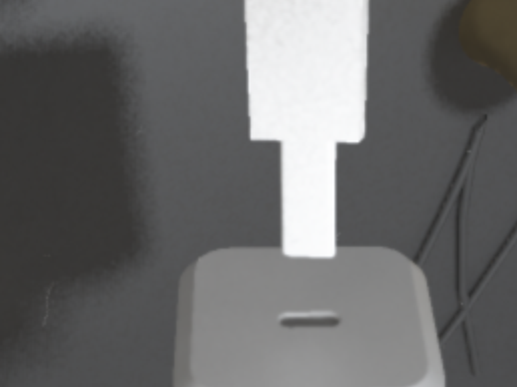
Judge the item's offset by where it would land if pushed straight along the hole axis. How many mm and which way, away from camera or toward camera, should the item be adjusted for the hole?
3.0 mm toward the camera.
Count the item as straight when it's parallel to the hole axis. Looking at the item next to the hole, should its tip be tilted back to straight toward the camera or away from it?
Its tip should be tilted back away from the camera.
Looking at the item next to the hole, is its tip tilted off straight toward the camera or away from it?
Its tip is tilted off toward the camera.
